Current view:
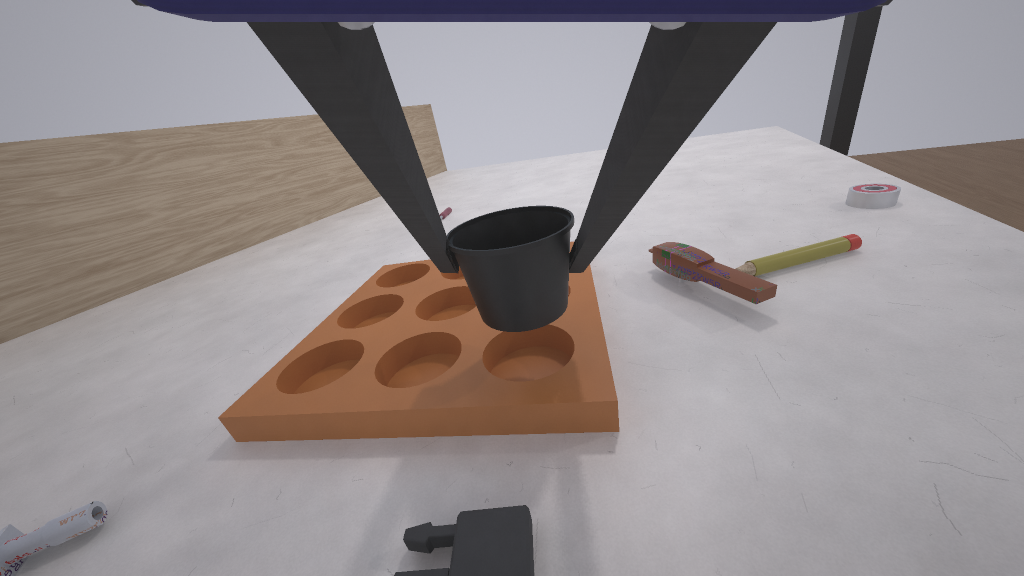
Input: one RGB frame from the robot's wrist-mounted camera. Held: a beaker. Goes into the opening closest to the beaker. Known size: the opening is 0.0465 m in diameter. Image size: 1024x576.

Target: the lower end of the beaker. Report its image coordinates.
(523, 306)
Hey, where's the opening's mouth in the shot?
(527, 349)
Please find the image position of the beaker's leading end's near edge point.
(528, 330)
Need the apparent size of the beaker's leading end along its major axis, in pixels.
88
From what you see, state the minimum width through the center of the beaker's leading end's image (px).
44
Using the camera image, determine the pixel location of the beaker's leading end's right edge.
(566, 298)
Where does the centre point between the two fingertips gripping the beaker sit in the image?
(512, 269)
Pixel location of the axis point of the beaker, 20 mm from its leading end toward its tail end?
(516, 267)
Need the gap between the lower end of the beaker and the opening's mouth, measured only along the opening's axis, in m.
0.0250
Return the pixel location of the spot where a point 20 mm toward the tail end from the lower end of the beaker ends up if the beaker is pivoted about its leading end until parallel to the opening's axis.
(516, 267)
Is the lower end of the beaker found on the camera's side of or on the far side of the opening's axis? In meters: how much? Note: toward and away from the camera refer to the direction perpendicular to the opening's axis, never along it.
0.0008 m to the camera's side
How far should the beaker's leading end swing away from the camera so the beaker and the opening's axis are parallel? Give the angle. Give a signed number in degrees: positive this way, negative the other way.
-1
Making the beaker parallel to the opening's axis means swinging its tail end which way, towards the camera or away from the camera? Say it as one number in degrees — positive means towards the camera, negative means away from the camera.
-1
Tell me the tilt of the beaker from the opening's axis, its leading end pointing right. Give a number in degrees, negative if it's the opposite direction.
0
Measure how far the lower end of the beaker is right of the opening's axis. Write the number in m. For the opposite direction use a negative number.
0.0020
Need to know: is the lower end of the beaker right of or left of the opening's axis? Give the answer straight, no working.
right
